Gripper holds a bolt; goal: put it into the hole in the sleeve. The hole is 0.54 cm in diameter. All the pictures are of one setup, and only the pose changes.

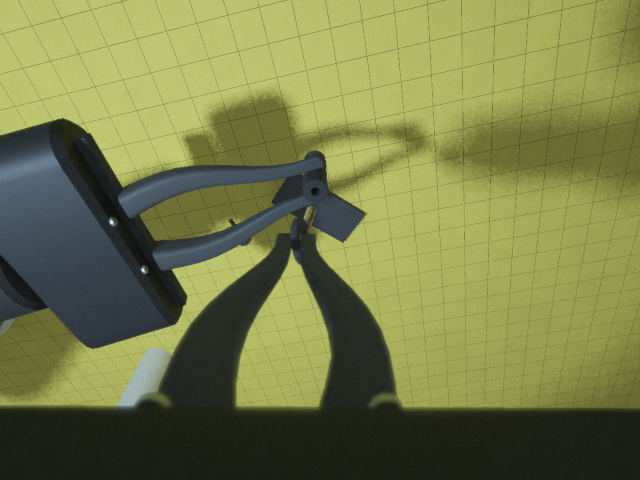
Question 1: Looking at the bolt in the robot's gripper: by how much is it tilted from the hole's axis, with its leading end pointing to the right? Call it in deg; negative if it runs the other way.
9
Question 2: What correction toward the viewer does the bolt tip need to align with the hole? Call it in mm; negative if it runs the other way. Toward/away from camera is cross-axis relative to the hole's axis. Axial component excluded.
0.7
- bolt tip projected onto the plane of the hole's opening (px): (311, 192)

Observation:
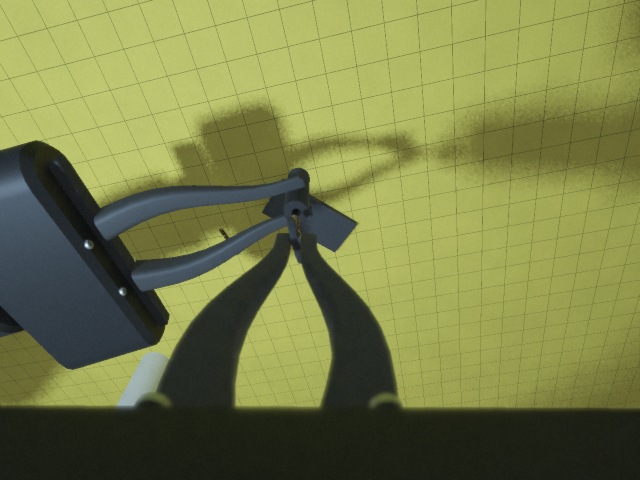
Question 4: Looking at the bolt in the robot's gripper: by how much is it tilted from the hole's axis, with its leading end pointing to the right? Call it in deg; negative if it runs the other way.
-2
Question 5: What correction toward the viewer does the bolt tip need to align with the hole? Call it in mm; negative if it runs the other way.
-1.8
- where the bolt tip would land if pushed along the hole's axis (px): (295, 209)

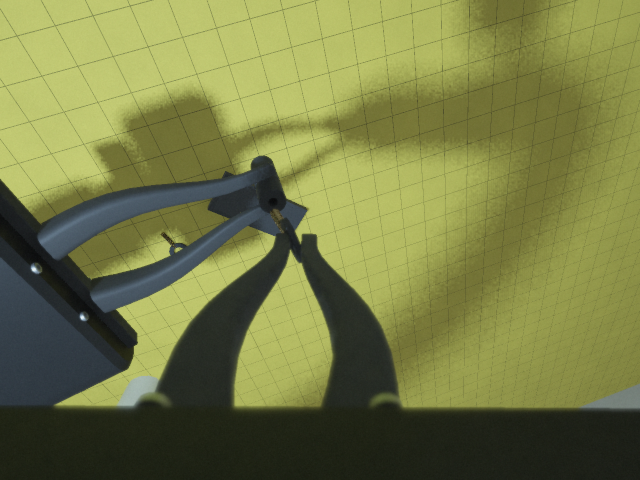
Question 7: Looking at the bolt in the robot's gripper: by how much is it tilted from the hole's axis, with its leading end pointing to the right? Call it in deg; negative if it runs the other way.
-8
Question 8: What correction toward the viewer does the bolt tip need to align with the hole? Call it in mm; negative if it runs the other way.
3.4
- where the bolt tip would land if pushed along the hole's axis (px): (273, 207)

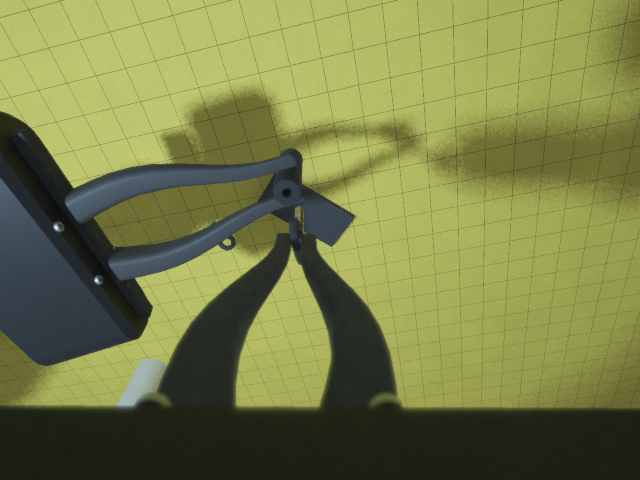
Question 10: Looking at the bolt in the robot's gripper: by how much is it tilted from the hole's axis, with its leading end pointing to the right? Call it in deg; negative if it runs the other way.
0
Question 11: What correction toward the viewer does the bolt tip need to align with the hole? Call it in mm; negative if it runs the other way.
8.7
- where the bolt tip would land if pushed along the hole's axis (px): (299, 209)

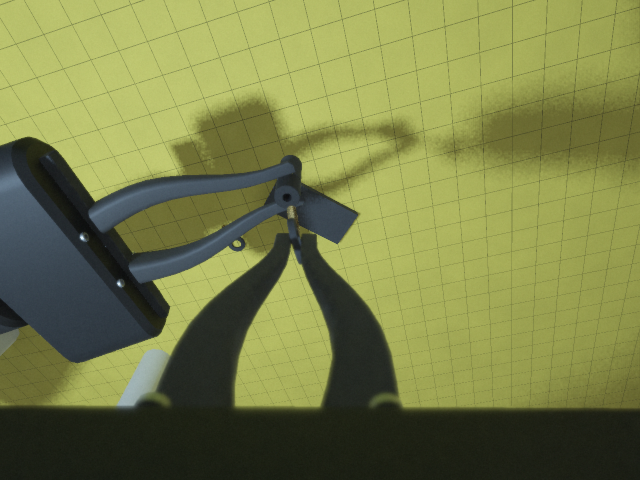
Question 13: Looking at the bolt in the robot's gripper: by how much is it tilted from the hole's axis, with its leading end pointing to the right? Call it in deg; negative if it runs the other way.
-7
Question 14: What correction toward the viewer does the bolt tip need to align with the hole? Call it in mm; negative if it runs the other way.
-1.3
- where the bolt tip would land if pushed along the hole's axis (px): (292, 196)

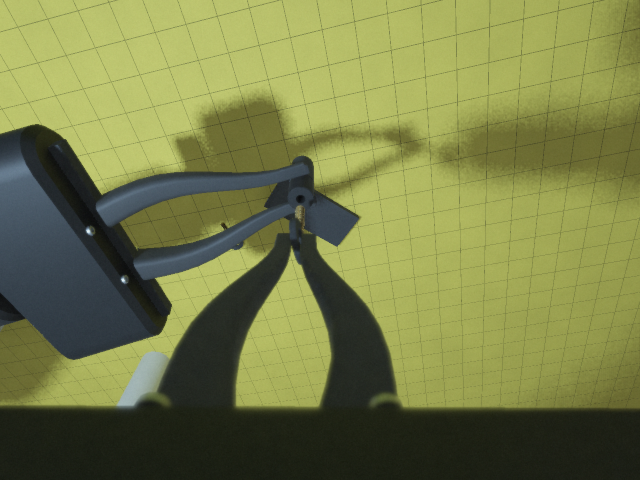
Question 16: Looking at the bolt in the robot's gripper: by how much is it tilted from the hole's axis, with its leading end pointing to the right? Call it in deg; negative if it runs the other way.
0
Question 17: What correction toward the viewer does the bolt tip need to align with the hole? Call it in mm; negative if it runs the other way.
0.0
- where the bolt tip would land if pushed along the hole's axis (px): (300, 199)

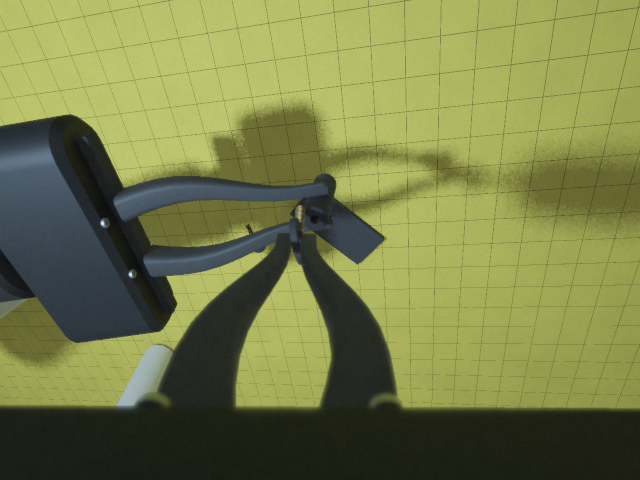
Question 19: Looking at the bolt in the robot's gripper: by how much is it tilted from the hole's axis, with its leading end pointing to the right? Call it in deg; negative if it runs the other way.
-9
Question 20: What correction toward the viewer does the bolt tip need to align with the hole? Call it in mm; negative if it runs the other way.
-3.5
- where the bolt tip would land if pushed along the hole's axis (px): (300, 208)
